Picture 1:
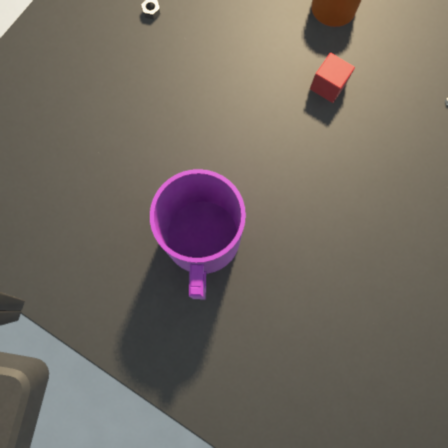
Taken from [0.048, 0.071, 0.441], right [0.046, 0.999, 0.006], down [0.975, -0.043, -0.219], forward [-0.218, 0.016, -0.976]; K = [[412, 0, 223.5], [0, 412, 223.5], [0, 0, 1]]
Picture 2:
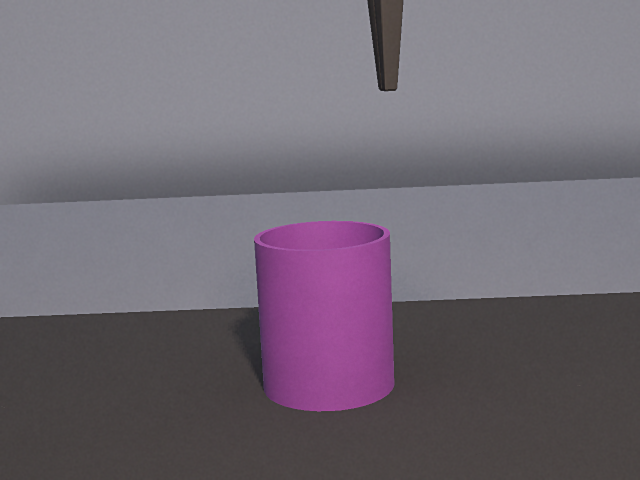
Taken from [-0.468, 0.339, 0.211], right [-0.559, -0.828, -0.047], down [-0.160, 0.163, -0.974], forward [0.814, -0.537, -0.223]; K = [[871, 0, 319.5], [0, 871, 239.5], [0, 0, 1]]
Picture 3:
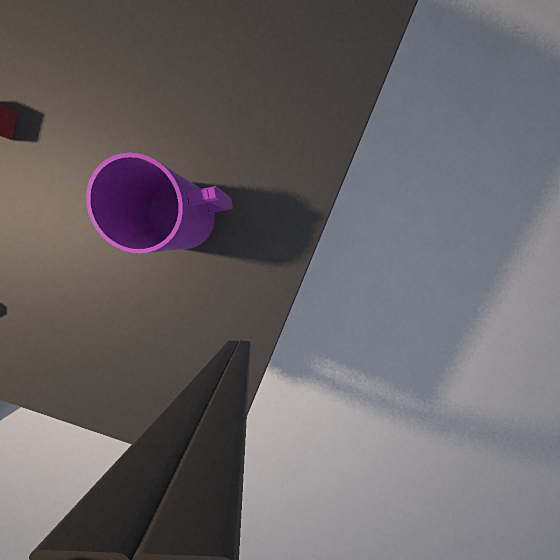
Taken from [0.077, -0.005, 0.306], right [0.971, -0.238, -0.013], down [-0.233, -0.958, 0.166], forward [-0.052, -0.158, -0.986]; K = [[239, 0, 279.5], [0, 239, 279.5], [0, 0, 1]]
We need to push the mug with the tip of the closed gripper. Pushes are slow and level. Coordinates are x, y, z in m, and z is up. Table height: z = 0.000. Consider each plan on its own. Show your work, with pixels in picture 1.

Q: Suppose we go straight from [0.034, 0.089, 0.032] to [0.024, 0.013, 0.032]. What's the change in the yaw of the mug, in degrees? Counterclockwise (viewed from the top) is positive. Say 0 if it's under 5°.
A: Center of mass: [200, 234]
Path: [239, 301] to [161, 294]
Looking along the push, its line passes 0.062 m left of the center of mass.
Pushing on the left turns it clockwise.
Answer: -39

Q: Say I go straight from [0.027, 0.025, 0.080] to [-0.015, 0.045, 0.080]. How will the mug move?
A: Center of mass: [200, 234]
Path: [167, 294] to [189, 245]
The line of the push goes through the center of mass.
That leaves almost no lever to turn it.
Answer: It slides along with almost no turn.
